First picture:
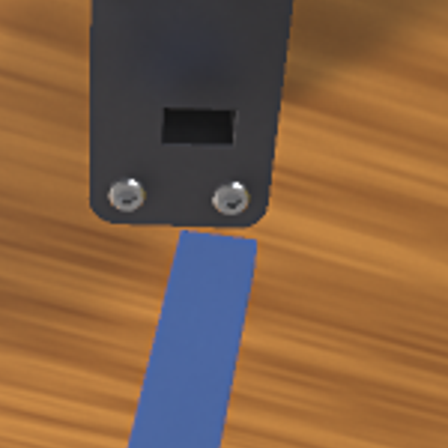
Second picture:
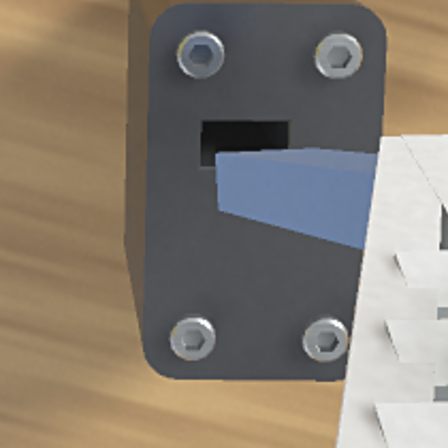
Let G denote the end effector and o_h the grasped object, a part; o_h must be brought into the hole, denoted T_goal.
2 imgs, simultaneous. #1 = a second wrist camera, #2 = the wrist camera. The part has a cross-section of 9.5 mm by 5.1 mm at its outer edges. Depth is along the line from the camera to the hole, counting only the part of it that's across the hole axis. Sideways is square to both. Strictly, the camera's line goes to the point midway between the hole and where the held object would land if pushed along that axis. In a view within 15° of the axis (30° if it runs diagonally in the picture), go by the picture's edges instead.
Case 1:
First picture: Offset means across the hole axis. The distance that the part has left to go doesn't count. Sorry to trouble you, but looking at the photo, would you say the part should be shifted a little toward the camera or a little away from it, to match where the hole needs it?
toward
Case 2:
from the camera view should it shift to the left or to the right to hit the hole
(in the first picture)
to the left
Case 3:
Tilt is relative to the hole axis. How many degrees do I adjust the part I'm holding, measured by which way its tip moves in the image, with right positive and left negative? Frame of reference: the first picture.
-12°
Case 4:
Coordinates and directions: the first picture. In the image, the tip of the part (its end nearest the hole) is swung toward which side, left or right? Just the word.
right
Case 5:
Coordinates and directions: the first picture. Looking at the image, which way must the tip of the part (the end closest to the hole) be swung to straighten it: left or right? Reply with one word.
left
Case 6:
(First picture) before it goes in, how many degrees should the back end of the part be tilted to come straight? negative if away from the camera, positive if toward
+14°
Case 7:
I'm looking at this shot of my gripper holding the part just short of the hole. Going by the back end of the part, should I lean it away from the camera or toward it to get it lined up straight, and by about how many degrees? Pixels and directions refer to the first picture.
Toward the camera, 14°
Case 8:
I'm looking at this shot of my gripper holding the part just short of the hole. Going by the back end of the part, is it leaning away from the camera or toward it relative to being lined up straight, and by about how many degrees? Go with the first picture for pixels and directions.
Away from the camera, 14°
